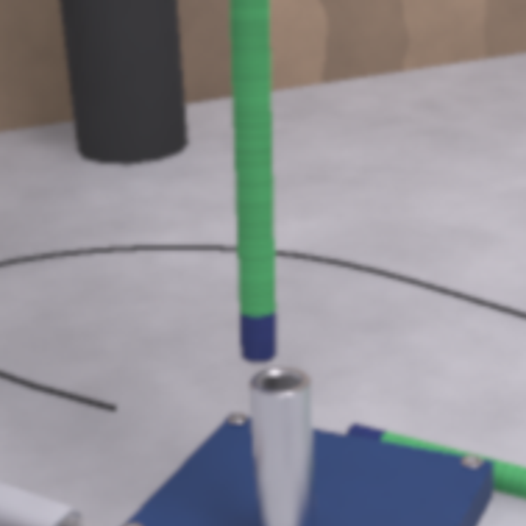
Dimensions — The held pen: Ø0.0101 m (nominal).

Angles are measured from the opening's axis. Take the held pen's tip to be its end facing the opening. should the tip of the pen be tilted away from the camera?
yes

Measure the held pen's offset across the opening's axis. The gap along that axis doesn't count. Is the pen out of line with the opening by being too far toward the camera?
No

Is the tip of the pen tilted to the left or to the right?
The tip is tilted to the left.

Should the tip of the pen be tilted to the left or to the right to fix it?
The tip should be tilted to the right.
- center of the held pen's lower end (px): (258, 358)
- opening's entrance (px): (279, 380)
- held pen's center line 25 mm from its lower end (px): (256, 269)
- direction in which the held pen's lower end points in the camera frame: [0.02, 0.95, 0.32]

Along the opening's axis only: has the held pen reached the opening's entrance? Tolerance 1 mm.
yes
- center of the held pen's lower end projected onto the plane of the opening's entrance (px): (259, 360)
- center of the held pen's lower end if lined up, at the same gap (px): (279, 377)
